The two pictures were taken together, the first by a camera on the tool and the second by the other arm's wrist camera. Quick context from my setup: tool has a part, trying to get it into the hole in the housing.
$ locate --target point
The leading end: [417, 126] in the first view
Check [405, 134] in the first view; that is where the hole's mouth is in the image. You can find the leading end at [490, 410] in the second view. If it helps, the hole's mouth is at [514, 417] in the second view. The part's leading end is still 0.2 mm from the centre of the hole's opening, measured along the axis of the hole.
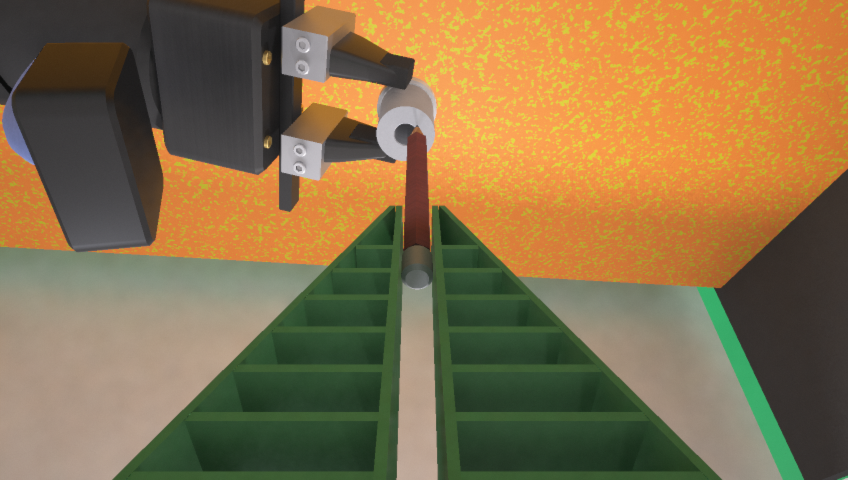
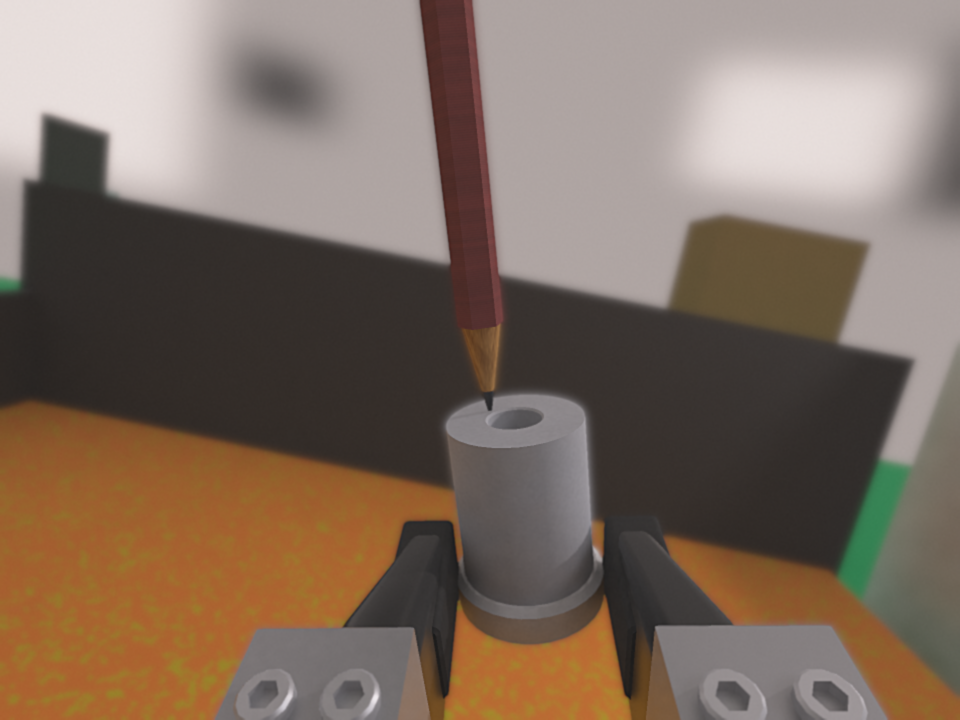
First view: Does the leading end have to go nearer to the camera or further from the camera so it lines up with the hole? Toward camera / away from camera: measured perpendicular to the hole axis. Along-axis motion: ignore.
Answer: Further
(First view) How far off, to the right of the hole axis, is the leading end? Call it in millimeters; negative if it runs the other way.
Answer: 4.2
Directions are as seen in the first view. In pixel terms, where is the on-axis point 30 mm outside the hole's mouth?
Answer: [404, 170]
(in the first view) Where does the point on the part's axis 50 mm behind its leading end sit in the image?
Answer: [417, 191]
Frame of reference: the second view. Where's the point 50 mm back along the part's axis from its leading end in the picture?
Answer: [453, 70]
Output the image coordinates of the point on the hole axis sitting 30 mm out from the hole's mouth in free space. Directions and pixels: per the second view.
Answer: [495, 218]
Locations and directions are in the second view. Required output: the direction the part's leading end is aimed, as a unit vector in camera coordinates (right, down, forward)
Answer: [0.11, 0.96, 0.27]
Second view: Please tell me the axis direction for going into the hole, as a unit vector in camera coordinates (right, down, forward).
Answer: [0.11, 0.96, 0.27]
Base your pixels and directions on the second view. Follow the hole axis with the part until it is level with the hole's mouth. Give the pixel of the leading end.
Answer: [490, 411]
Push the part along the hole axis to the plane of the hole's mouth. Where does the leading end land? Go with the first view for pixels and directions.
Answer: [417, 125]
